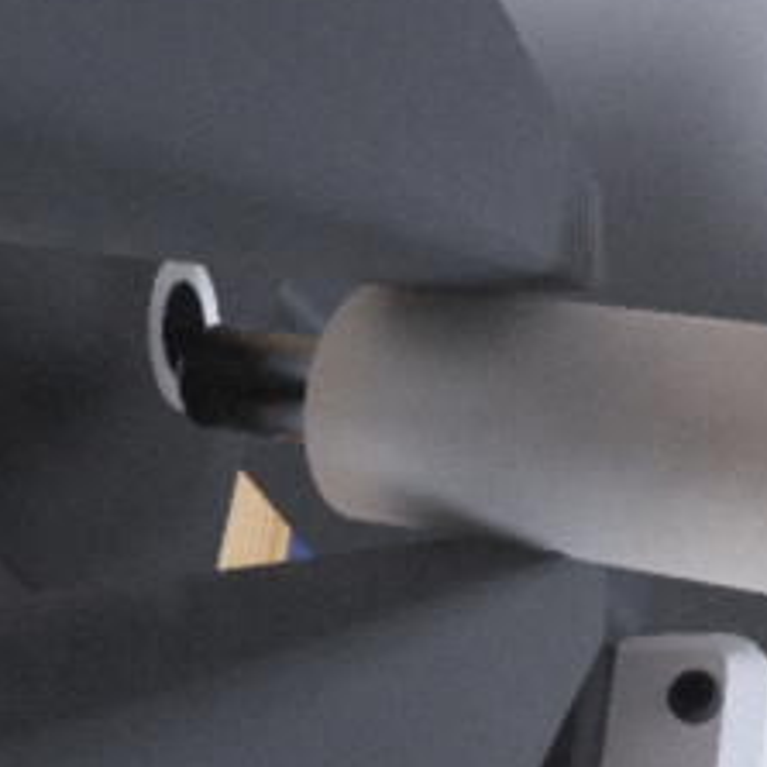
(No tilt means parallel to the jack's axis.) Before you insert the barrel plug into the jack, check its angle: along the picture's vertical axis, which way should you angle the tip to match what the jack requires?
Down
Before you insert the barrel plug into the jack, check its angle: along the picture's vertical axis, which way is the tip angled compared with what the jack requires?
Up
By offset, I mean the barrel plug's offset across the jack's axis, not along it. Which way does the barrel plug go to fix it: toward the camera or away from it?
Away from the camera, 3.7 mm.
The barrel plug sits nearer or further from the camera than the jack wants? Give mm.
Nearer, 3.7 mm.
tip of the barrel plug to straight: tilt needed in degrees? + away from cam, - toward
-12°
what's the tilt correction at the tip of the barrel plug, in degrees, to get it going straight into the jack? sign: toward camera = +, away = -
+12°
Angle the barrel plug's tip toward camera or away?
toward
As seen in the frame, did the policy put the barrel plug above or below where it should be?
Below
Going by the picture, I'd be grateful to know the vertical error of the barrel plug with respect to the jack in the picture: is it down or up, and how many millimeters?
Down, 2.3 mm
